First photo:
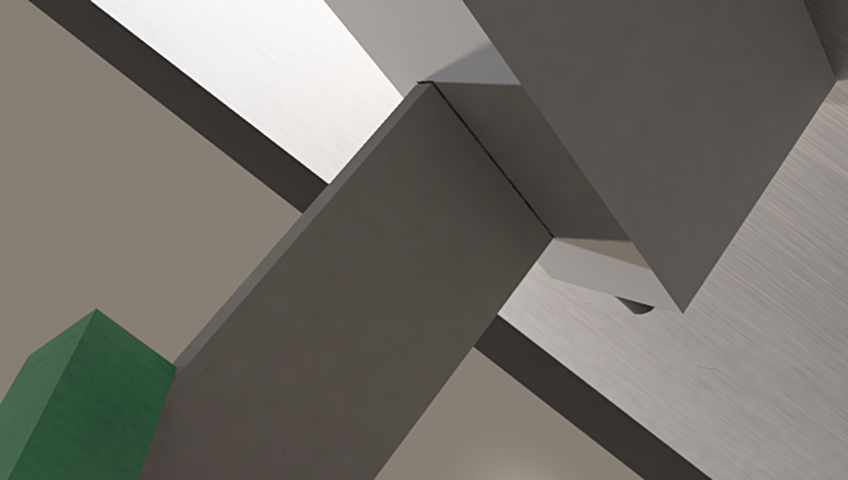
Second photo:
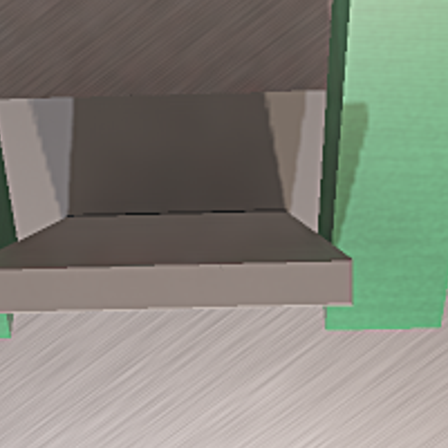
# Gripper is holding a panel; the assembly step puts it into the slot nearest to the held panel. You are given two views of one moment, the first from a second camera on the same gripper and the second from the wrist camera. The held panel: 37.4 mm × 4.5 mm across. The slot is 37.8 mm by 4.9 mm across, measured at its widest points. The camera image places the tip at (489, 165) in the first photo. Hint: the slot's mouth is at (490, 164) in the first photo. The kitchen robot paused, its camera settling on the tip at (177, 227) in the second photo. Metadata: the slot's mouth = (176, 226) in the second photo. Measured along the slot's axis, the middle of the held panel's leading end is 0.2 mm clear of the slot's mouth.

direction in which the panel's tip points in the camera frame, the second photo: [0.01, -0.13, 0.99]
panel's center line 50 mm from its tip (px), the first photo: (297, 404)
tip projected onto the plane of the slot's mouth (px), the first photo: (489, 164)
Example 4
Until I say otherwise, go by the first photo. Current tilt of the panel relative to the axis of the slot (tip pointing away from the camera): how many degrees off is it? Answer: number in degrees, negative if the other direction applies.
0
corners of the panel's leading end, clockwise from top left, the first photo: (416, 83), (431, 82), (553, 238), (537, 234)
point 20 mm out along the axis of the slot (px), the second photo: (174, 234)
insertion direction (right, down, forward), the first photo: [0.60, -0.75, 0.26]
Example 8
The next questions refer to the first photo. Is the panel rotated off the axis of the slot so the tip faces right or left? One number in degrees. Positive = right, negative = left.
0
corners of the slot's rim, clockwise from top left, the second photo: (65, 214), (287, 209), (288, 237), (66, 243)
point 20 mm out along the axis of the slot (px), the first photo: (418, 253)
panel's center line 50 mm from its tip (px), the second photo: (169, 250)
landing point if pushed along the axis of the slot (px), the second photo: (177, 227)
